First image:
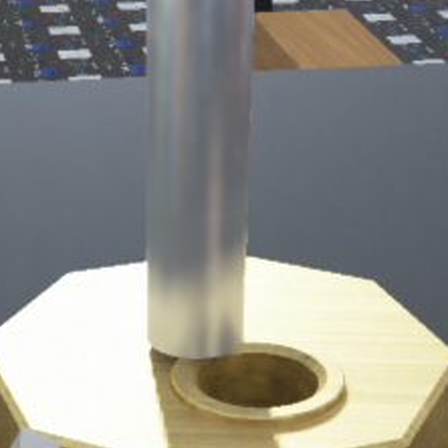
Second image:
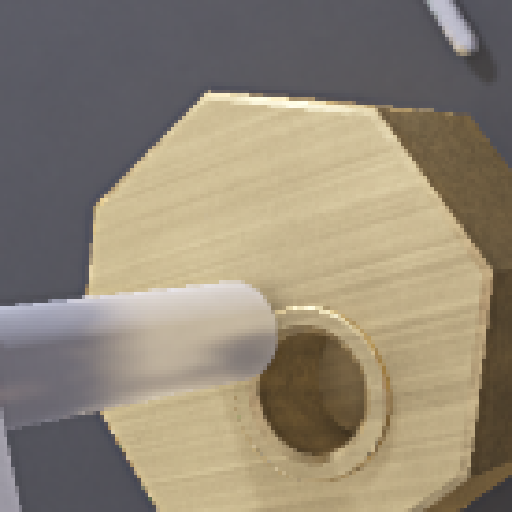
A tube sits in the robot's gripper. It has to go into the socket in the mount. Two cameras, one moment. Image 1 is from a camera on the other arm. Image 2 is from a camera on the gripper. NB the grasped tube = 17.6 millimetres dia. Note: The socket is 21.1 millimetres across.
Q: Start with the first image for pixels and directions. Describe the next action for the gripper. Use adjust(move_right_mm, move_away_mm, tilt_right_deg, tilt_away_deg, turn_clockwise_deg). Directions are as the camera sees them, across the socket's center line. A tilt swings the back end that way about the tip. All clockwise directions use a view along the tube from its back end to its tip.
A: adjust(11.3, -13.4, 0, 0, 0)
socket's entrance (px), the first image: (258, 373)
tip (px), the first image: (194, 335)
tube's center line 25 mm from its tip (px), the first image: (197, 206)
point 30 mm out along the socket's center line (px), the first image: (264, 211)
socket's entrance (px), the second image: (306, 394)
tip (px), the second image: (234, 331)
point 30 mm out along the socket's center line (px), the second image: (208, 418)
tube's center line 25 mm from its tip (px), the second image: (151, 344)
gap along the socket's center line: 0 mm
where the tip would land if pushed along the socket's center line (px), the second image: (235, 331)
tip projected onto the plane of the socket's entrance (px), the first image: (194, 336)

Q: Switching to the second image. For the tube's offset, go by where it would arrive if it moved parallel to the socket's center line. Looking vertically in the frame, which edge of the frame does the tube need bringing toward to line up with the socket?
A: The bottom edge
